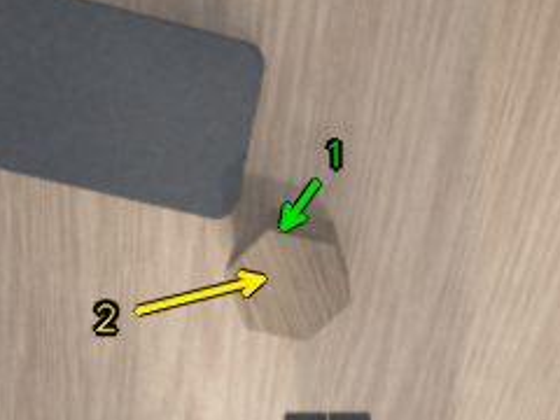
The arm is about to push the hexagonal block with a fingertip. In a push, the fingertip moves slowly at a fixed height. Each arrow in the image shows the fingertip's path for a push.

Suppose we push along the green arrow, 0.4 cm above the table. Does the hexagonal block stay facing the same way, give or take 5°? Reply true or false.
false
